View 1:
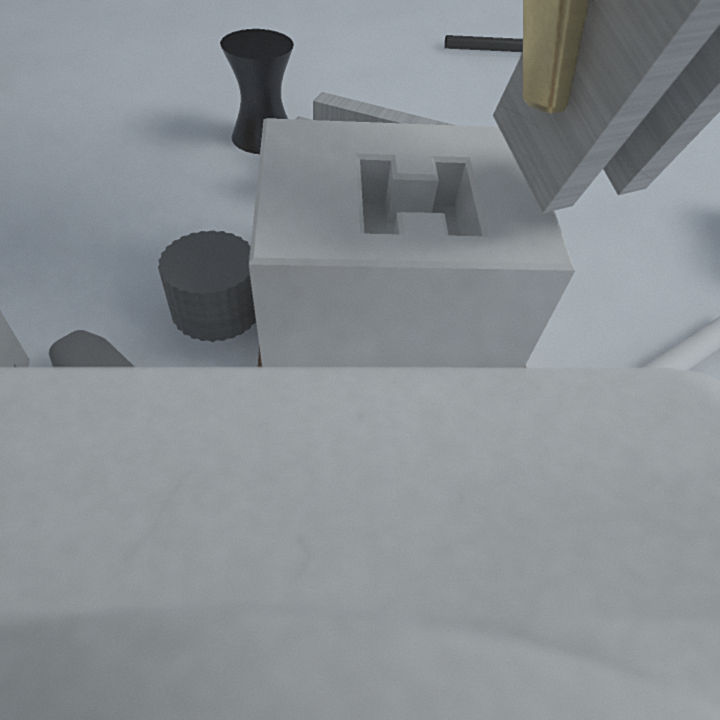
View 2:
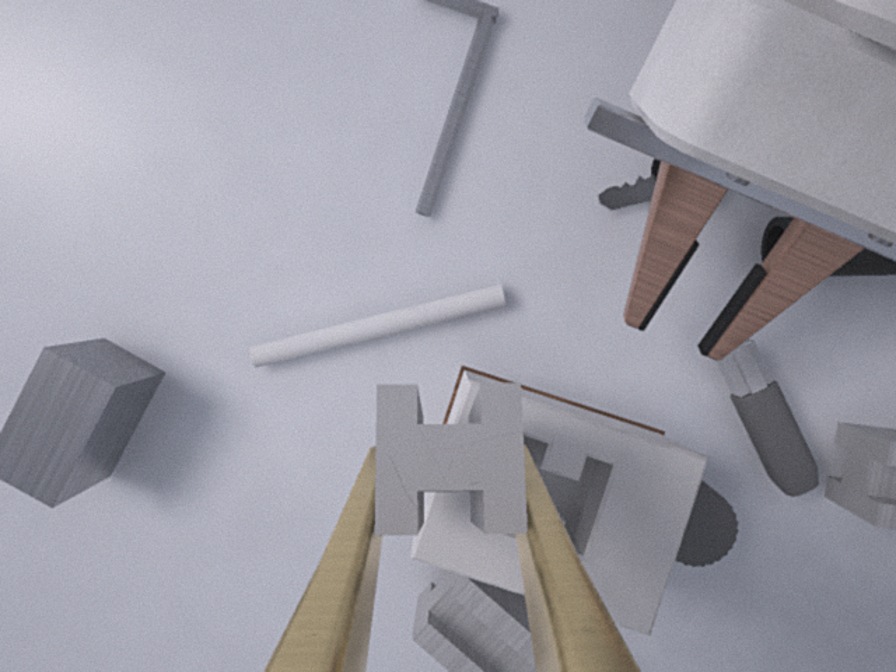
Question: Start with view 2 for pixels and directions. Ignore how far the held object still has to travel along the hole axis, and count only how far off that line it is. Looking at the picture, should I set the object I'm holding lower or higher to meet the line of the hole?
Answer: lower
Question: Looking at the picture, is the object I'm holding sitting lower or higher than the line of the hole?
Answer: higher
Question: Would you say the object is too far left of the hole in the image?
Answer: Yes
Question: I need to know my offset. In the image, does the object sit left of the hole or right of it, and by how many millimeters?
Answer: Left of it, 29.2 mm
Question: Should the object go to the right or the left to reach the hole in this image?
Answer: The right
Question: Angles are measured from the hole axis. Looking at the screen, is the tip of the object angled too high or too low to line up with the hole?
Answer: Too low
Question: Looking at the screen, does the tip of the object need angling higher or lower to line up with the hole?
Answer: Higher
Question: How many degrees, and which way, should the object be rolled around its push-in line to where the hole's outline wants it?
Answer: 19° clockwise.
